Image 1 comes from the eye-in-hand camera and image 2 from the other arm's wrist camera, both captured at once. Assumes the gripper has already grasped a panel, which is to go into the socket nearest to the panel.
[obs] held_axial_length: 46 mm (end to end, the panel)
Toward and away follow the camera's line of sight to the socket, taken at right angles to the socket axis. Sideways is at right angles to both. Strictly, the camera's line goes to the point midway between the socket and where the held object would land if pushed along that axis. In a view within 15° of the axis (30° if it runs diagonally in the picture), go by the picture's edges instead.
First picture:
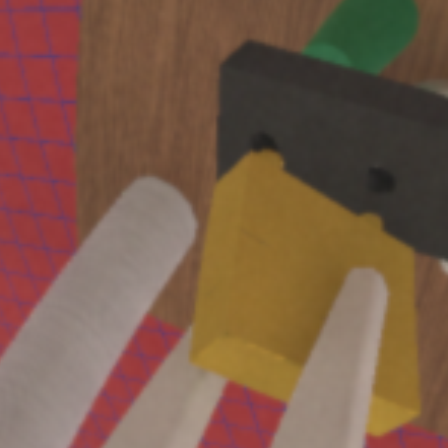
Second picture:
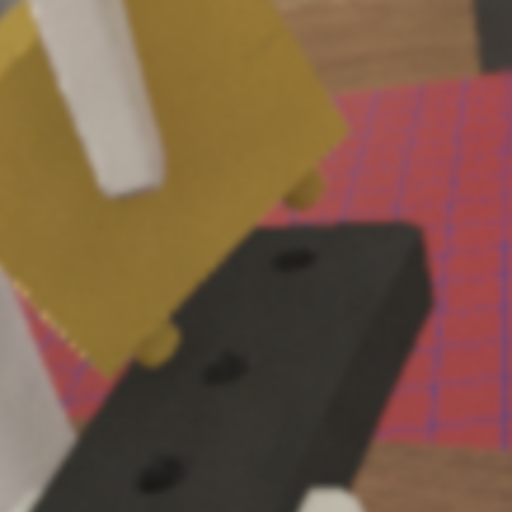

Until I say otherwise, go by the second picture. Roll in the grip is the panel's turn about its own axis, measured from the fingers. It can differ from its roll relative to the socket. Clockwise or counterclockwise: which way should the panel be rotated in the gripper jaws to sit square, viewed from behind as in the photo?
Clockwise
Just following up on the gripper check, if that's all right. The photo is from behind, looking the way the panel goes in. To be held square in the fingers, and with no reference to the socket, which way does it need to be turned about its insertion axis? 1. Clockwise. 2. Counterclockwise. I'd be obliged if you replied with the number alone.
1
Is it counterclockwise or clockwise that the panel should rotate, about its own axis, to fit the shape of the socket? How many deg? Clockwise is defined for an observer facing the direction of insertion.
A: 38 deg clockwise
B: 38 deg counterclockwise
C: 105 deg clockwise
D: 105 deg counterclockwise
B
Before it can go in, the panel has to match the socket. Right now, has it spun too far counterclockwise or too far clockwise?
clockwise
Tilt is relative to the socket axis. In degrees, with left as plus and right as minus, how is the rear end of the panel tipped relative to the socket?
+19°
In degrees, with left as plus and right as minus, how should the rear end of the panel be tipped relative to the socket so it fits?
-19°
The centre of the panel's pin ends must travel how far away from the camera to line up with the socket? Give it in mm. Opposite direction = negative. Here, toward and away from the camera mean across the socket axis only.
2.6
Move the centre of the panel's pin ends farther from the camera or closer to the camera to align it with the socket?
Farther
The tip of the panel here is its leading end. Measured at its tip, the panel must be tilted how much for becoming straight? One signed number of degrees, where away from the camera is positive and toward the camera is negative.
-11°
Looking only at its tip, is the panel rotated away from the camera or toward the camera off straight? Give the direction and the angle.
Away from the camera, 11°
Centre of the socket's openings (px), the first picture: (319, 164)
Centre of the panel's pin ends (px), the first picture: (320, 191)
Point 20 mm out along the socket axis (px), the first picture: (282, 217)
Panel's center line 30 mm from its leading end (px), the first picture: (311, 314)
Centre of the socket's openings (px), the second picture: (261, 309)
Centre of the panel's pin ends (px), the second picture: (234, 271)
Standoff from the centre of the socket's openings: 7.9 mm
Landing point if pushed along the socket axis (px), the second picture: (248, 322)
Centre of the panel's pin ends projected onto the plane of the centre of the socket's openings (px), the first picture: (333, 171)
